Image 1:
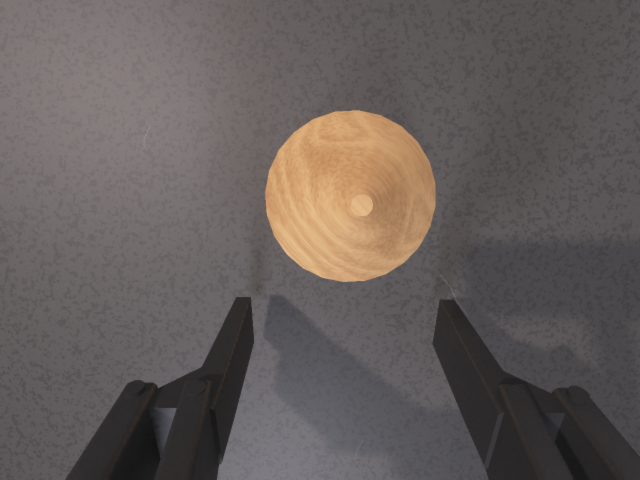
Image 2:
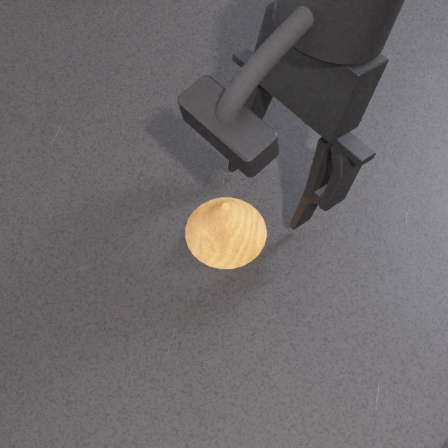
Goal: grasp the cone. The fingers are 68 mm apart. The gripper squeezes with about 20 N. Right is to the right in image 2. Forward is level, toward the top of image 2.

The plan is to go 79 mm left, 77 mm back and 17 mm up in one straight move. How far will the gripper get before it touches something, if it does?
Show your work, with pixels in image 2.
Path of the gripper's tip: [268, 193] to [166, 268]
Height above the table: 15 mm to 32 mm
Nothing is in the way.
Answer: All the way
